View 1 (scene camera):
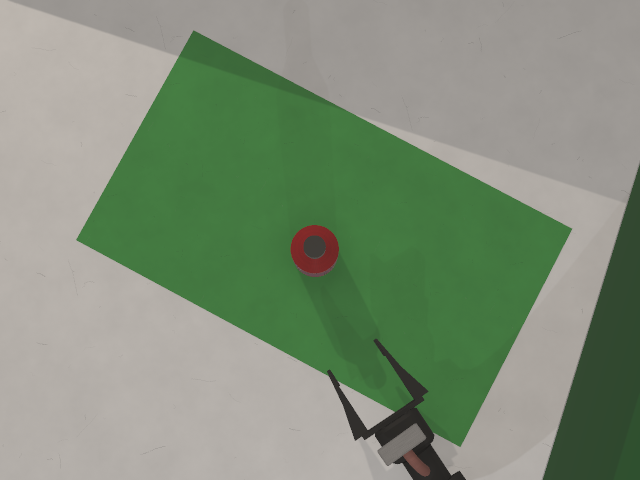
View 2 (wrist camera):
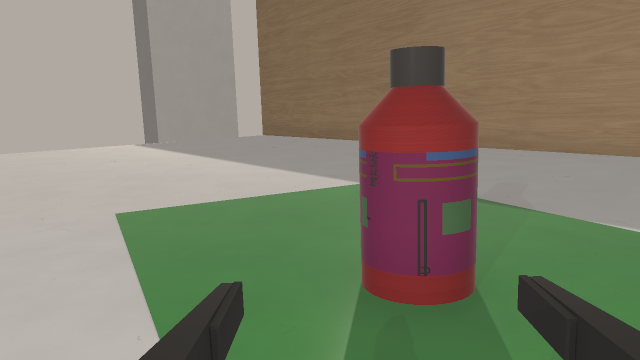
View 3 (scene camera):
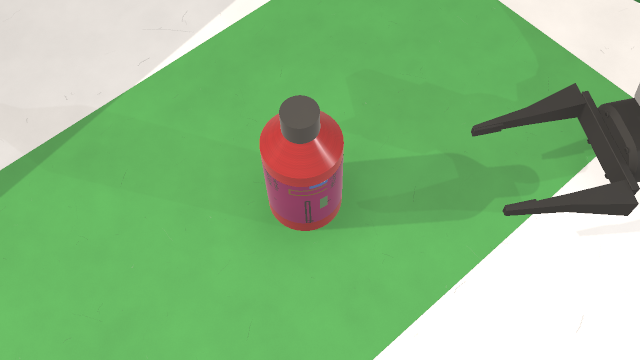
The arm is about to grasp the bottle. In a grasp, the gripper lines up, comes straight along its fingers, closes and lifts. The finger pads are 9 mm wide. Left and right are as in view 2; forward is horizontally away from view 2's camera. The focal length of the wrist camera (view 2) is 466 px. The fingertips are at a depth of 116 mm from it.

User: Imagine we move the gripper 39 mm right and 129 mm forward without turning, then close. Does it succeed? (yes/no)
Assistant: yes

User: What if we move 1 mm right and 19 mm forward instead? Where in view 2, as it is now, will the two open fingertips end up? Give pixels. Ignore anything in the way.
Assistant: [258, 271] and [494, 266]
